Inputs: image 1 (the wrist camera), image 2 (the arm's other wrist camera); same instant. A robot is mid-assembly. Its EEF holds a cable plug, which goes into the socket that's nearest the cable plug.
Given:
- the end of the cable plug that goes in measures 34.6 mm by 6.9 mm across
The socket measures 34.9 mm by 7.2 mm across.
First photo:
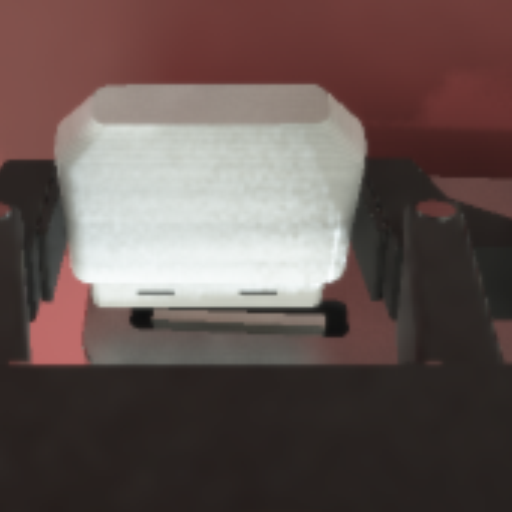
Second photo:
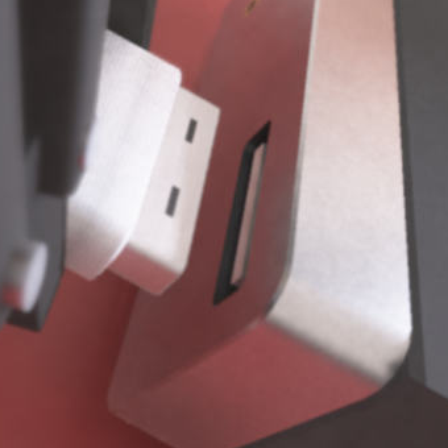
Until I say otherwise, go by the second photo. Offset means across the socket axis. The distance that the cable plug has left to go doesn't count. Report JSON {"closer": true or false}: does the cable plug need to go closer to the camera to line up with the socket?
{"closer": false}

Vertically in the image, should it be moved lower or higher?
Higher

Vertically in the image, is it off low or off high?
Low

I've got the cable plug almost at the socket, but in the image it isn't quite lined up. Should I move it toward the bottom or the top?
top
